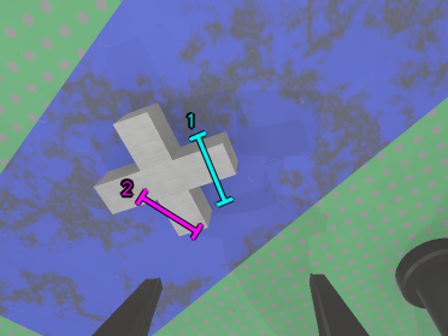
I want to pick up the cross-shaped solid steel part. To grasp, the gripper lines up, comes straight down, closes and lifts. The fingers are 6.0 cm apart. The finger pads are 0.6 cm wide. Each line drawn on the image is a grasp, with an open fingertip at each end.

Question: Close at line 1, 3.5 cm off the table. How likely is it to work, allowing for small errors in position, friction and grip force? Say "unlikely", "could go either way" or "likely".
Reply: unlikely
